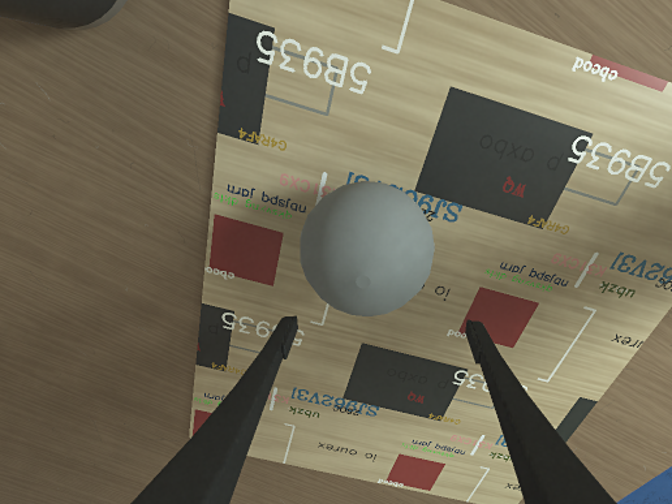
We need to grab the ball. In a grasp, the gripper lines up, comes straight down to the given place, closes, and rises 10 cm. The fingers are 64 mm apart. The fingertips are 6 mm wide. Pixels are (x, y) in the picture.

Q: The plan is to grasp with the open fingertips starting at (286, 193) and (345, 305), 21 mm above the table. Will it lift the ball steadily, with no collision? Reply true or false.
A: false
